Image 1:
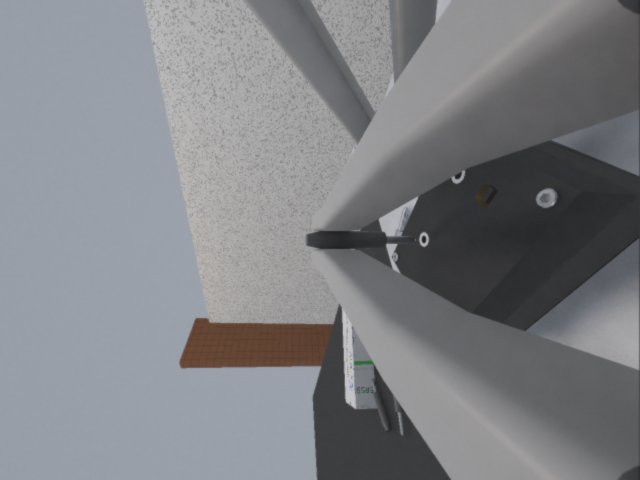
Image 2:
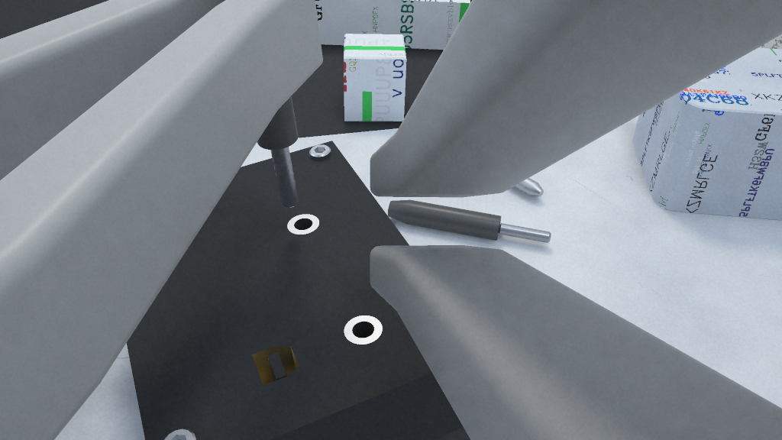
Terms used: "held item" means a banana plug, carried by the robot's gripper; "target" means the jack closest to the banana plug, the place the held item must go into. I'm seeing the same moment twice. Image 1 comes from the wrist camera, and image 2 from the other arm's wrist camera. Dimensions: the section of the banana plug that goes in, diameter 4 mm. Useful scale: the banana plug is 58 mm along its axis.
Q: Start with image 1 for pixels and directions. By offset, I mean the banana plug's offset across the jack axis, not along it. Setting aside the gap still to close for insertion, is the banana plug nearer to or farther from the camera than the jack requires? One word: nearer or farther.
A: nearer
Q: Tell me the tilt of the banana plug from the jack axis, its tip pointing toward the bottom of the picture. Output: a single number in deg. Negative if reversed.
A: 0
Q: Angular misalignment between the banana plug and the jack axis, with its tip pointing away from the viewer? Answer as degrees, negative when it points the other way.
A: 0
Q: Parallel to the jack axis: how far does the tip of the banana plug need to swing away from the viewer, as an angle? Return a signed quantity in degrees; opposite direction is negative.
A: 0
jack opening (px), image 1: (423, 239)
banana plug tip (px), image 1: (413, 239)
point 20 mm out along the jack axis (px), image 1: (391, 239)
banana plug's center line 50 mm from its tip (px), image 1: (322, 239)
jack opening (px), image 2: (303, 224)
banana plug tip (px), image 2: (290, 204)
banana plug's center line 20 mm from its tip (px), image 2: (276, 130)
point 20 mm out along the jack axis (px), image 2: (290, 155)
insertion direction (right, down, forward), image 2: [0.06, 0.77, 0.63]
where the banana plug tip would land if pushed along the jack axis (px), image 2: (295, 231)
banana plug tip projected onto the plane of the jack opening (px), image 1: (427, 239)
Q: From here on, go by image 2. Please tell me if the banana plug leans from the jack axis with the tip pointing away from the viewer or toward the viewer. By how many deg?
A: 0°
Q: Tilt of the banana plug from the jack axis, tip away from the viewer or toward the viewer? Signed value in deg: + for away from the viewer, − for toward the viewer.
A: 0
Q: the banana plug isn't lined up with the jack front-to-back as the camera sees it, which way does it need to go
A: back, away from the camera
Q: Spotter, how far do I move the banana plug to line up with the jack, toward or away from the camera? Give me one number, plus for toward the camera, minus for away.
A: -2.1 mm
